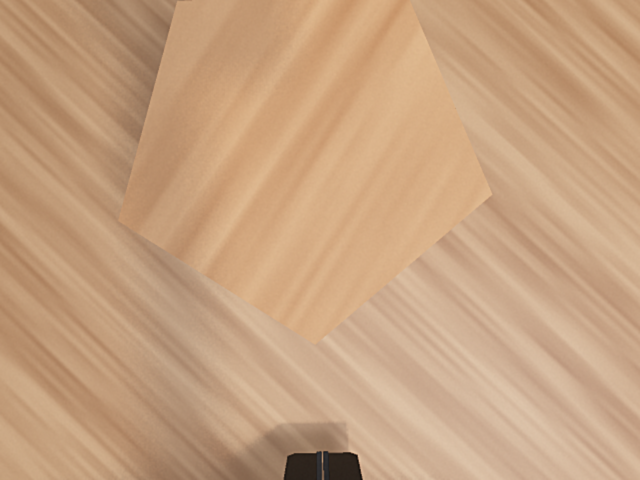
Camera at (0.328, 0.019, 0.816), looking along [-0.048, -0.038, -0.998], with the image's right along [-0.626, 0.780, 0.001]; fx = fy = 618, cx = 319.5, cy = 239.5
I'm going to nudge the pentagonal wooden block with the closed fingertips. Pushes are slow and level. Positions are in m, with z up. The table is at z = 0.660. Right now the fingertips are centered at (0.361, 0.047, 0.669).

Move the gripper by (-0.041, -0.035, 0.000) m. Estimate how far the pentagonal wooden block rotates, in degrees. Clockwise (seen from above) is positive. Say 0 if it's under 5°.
0
